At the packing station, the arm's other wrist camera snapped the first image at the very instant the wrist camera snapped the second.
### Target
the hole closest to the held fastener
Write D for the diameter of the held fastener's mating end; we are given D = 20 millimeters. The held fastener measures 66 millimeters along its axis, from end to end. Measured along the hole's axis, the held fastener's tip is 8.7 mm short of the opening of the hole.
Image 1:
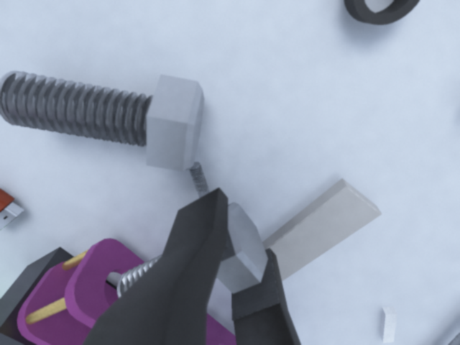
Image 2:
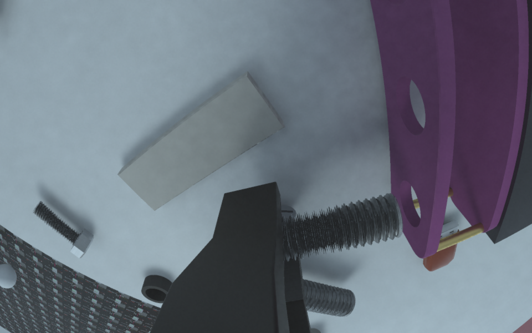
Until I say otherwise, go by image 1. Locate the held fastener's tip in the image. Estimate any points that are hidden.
(132, 291)
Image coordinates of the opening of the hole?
(122, 289)
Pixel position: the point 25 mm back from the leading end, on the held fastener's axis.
(172, 272)
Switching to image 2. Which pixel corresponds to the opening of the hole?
(409, 204)
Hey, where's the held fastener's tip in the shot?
(395, 215)
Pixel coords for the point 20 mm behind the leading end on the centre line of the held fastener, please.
(350, 225)
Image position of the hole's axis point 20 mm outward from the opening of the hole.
(368, 217)
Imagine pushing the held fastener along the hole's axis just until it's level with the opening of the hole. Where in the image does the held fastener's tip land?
(413, 209)
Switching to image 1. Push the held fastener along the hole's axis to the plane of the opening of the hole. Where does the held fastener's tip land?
(119, 296)
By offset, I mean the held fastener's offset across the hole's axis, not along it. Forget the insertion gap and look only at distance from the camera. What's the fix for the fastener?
Move it away from the camera.
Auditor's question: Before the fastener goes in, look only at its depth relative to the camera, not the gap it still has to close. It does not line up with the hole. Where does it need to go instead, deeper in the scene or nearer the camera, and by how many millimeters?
Deeper in the scene, 2.8 mm
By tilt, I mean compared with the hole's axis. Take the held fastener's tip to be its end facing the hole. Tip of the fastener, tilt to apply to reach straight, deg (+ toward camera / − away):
-3.4°
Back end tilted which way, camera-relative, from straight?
Away from the camera.
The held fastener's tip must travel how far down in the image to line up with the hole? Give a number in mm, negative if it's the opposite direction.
-2.6
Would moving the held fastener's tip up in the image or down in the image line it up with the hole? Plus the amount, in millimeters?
2.6 mm up
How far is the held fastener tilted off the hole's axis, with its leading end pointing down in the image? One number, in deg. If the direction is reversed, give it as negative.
+0.9
